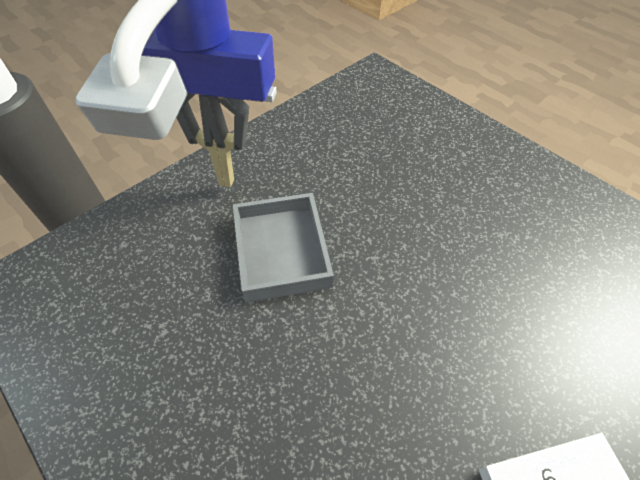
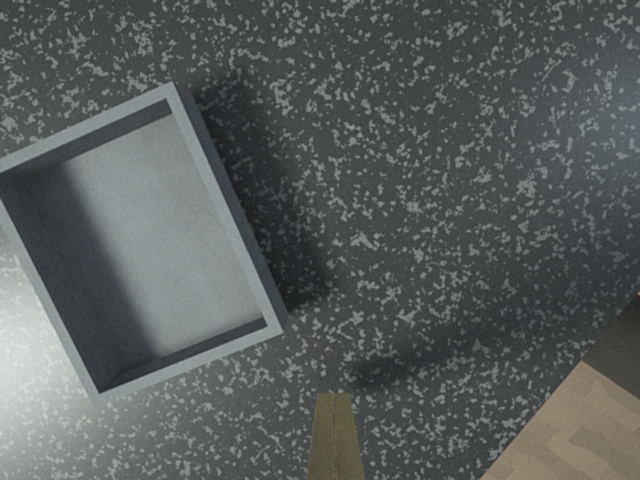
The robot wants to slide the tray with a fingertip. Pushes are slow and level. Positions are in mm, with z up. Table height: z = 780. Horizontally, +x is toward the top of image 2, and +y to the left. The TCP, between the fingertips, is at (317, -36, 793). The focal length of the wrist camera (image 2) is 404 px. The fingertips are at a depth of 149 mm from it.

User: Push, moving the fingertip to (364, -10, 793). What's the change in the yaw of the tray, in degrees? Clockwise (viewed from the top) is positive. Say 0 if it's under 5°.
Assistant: -13

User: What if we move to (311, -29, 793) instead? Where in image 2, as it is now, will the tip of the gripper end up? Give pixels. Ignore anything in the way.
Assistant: (315, 421)
